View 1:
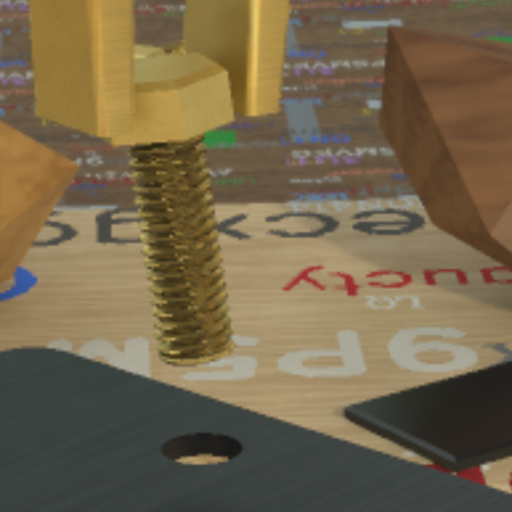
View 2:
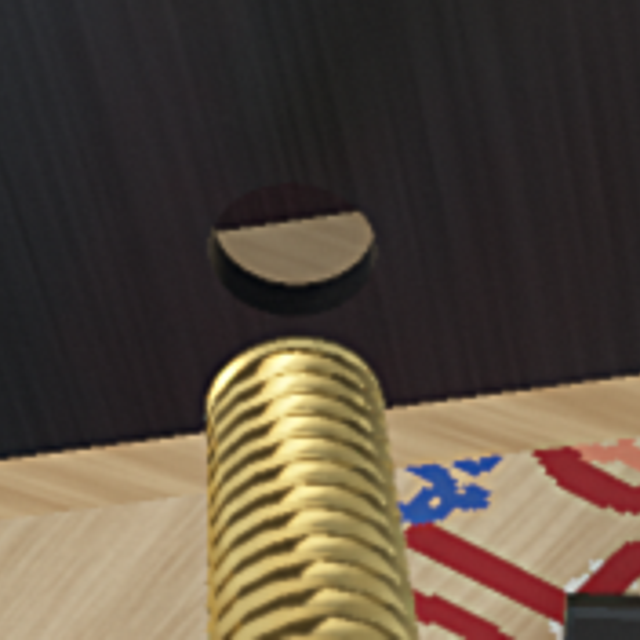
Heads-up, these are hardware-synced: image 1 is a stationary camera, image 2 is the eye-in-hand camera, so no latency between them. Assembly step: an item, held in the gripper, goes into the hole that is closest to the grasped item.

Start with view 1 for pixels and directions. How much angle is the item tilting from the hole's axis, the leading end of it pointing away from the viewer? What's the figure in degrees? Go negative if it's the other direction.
-2.4

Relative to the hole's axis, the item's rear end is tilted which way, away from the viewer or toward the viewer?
away

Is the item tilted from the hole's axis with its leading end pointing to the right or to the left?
right

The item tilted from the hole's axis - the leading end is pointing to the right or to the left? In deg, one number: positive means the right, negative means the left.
6.6

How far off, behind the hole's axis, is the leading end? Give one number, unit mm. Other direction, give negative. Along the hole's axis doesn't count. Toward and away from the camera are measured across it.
0.7

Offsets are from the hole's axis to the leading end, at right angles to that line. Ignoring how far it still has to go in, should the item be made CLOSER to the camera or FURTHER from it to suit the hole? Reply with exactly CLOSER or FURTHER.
CLOSER
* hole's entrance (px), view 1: (201, 448)
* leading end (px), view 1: (196, 353)
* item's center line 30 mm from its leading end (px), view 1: (162, 123)
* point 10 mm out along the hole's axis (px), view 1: (200, 374)
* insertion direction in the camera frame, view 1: [0.03, 0.96, 0.29]
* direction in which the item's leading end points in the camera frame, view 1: [0.14, 0.96, 0.25]
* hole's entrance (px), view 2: (292, 251)
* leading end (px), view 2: (294, 405)
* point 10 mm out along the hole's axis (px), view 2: (284, 369)
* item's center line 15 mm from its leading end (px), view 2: (311, 626)
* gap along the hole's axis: 12.6 mm
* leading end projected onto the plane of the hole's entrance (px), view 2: (303, 253)
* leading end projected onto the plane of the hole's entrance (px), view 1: (199, 446)

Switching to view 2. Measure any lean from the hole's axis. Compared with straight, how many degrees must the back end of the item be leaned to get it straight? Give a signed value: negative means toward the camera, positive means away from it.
+4.4°

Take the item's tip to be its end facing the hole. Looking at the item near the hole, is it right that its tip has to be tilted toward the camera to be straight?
Yes

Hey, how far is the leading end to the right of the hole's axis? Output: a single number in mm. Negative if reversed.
0.7

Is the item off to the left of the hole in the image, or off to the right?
It's off to the right.
